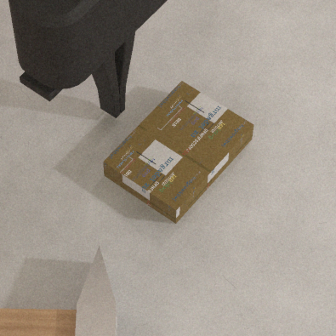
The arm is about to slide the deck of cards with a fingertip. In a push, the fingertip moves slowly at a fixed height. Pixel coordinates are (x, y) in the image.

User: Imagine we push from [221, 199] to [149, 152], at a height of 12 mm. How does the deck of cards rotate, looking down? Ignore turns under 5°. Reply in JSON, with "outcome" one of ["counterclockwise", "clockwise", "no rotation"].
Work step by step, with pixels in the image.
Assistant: In the image, it goes mostly left.
The center of mass is at [178, 150]. Projected to the push's height, it's at [179, 146].
The push's line passes below the center of mass.
Pushing left, below the center of mass, turns it clockwise.
Answer: {"outcome": "clockwise"}
